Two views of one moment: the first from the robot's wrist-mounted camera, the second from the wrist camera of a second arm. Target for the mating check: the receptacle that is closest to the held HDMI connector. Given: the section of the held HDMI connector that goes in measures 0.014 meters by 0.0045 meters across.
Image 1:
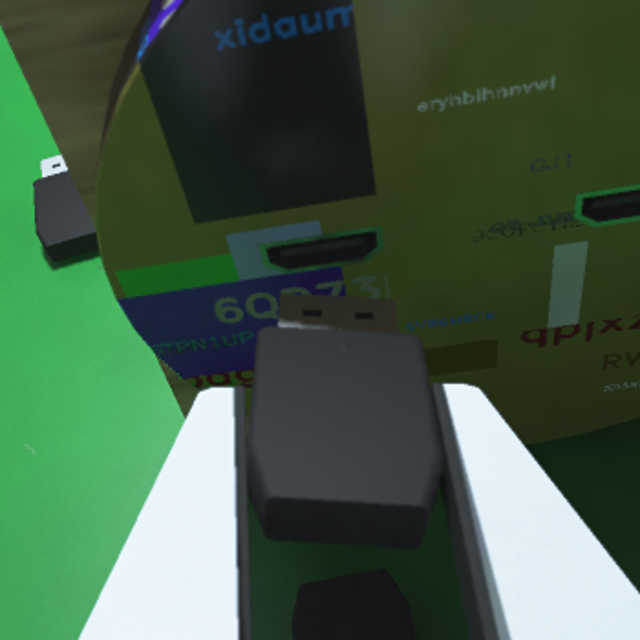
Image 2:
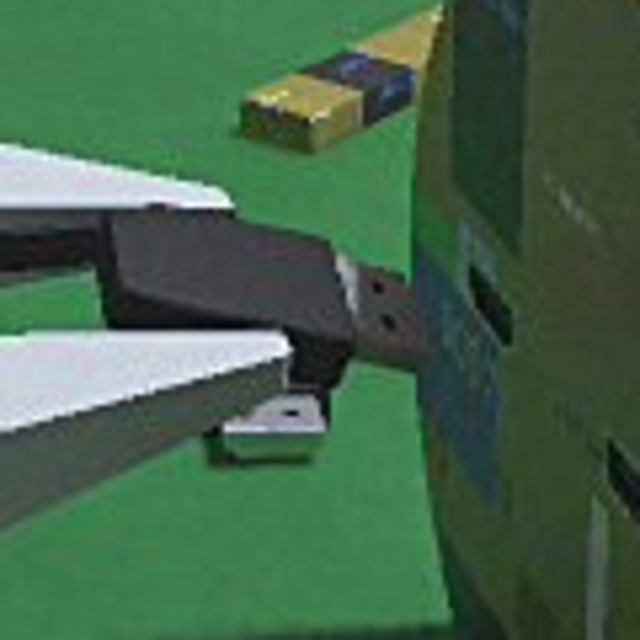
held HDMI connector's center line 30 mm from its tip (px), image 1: (342, 488)
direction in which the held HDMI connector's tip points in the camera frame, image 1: [0.08, -0.51, 0.86]
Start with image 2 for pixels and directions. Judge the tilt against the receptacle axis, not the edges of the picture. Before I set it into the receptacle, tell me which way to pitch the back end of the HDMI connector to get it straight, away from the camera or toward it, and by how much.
Away from the camera by 6°
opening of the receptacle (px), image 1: (322, 251)
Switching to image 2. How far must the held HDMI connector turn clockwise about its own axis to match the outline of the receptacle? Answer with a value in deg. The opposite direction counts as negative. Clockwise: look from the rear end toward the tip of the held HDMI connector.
-12
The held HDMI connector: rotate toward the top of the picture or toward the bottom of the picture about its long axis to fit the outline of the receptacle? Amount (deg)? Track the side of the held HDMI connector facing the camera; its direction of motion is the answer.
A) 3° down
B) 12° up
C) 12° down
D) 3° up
B
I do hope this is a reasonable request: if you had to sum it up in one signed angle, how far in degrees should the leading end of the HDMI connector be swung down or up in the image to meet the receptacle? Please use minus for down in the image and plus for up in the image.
+16°
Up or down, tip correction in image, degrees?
Up 16°
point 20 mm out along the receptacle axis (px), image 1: (337, 378)
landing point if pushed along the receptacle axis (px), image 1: (329, 256)
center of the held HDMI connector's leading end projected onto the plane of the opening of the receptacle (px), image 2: (494, 320)
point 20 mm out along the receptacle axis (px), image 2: (311, 326)
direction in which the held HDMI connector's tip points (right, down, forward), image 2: [0.94, 0.23, 0.24]
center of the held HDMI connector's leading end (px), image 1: (335, 310)
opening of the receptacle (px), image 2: (492, 307)
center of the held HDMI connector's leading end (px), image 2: (412, 328)
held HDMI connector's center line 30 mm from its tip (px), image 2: (145, 274)
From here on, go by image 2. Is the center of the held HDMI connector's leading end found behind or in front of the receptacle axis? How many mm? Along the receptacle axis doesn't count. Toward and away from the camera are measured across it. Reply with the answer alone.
0 mm
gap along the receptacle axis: 9 mm
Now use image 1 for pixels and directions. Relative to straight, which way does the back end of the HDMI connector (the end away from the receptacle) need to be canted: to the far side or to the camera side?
Far side
